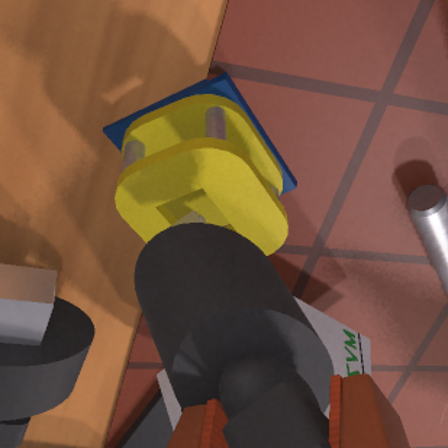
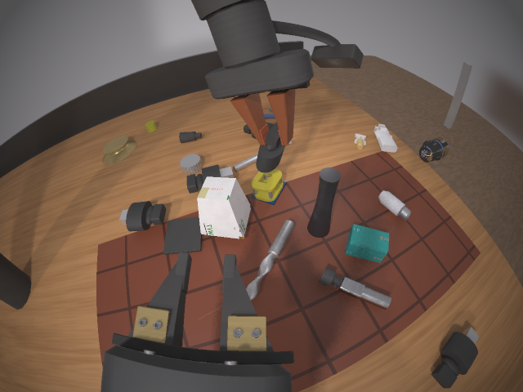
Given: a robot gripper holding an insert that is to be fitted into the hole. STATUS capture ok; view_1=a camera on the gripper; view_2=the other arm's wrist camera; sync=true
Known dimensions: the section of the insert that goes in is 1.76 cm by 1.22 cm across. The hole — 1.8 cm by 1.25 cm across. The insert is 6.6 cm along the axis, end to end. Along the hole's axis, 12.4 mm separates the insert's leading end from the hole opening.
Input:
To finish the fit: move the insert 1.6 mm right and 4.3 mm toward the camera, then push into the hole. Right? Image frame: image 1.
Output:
Not yet. That move goes the wrong way. Tilt the insert's tail end 19° left and 9° away from the camera, pivoting on its tip. Shift the insert 1.6 mm right and 4.3 mm away from the camera. Then slide it straight in.
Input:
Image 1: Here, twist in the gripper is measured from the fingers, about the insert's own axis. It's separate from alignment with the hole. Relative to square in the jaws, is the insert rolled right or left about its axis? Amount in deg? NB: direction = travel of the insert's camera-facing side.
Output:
Right, 1°
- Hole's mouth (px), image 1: (197, 220)
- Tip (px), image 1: (190, 246)
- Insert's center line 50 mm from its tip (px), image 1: (278, 418)
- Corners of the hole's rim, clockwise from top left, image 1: (155, 207), (202, 188), (237, 232), (193, 250)
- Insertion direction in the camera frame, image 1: [-0.16, -0.64, 0.75]
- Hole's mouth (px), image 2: (265, 178)
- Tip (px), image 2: (266, 168)
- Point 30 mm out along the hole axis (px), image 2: (262, 159)
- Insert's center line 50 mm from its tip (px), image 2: (274, 140)
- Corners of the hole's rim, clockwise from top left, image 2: (264, 172), (272, 174), (266, 183), (258, 181)
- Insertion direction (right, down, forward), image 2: [0.14, 0.69, 0.71]
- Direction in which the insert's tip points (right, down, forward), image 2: [-0.16, 0.54, 0.82]
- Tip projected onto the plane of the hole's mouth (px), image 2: (267, 176)
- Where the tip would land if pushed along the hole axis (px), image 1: (191, 207)
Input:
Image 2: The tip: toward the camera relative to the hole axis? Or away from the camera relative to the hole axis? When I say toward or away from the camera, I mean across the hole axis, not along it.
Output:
Away
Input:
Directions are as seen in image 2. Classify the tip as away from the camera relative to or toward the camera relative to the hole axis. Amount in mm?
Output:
Away, 3.4 mm
